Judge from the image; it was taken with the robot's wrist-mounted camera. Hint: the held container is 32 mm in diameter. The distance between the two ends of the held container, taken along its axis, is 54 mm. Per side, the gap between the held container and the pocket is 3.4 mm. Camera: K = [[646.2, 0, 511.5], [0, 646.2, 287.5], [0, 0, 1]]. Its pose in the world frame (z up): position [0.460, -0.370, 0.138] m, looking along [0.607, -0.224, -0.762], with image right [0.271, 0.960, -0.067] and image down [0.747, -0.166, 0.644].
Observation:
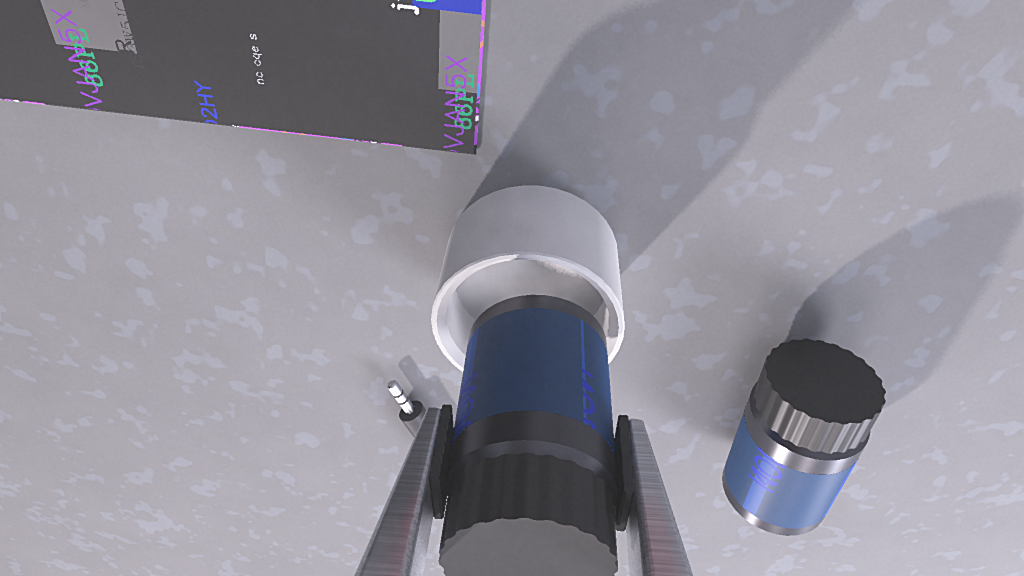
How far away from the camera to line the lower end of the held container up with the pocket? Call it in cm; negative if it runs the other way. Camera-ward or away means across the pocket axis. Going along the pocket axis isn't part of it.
-0.08
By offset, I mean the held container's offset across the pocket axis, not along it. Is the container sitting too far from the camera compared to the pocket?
Yes
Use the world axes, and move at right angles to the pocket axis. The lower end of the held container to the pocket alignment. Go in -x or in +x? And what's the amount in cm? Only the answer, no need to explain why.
-x, 0.16 cm
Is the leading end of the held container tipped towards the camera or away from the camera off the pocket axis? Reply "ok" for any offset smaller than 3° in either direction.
ok
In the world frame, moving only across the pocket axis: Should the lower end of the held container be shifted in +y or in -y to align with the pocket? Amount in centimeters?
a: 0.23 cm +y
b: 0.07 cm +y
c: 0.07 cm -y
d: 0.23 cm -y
d
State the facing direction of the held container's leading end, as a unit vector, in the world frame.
[0.00, -0.01, -1.00]
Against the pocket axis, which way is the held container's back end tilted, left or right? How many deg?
0°
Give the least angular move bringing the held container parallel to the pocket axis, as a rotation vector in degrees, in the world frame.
[0, 0, 0]
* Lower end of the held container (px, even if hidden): (537, 341)
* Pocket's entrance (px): (526, 329)
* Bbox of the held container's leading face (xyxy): [478, 295, 597, 381]
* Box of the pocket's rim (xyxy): [445, 265, 609, 384]
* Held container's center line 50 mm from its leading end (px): (528, 543)
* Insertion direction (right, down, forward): [0.07, -0.64, 0.76]
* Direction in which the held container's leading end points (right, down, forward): [0.06, -0.64, 0.76]
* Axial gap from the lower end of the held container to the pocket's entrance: 0.26 cm
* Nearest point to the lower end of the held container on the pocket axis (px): (526, 337)
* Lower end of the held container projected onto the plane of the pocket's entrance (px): (537, 333)
